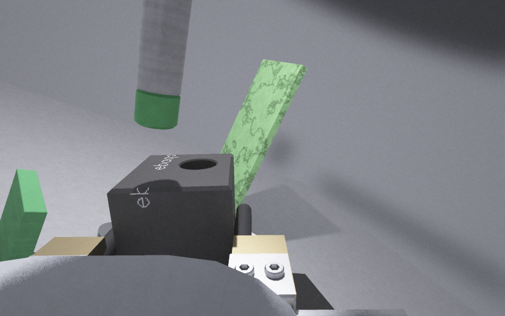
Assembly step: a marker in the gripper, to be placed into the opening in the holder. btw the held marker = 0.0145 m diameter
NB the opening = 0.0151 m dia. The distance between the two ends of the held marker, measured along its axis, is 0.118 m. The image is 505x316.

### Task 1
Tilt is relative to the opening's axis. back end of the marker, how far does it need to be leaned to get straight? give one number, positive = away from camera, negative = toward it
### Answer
+6°

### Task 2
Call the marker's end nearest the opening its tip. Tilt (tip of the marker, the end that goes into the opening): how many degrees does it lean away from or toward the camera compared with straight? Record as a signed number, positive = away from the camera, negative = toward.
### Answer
6°

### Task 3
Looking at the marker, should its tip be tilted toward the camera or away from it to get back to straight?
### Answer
toward

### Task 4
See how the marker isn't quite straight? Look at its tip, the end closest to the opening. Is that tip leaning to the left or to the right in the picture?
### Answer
Left

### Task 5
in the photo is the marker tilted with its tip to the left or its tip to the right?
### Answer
left

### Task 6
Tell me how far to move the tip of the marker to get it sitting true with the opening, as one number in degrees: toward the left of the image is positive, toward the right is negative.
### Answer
-11°

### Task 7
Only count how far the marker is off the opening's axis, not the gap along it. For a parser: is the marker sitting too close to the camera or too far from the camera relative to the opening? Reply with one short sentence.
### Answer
It is too close to the camera.

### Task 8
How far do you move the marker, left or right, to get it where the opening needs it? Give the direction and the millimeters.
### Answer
14.5 mm right

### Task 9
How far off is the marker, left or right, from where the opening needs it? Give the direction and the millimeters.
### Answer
14.5 mm left
